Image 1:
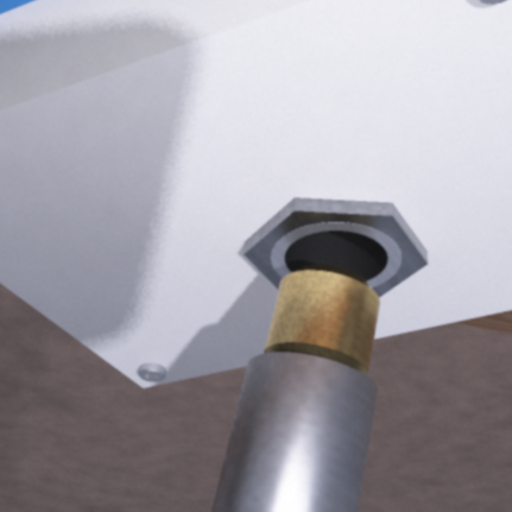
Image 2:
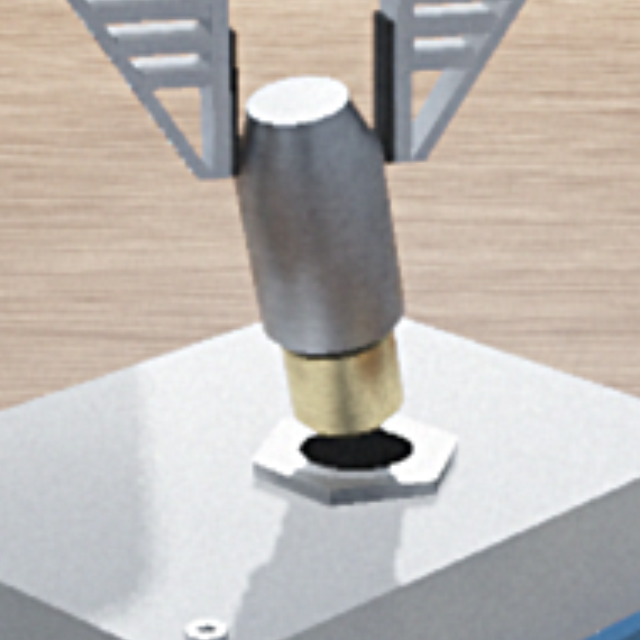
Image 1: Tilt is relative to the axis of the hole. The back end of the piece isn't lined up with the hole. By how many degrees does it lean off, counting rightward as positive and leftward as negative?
-11°
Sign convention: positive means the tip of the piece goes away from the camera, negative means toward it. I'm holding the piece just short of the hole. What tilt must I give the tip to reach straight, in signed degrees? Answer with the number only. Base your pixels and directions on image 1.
6
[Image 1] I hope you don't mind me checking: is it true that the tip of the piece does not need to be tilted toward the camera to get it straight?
Yes
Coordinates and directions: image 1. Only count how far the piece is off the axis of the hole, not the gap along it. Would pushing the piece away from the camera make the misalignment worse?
No
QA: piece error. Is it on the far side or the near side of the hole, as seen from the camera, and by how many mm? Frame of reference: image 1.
Near side, 0.7 mm
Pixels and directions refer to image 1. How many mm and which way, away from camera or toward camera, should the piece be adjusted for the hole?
0.7 mm away from the camera.
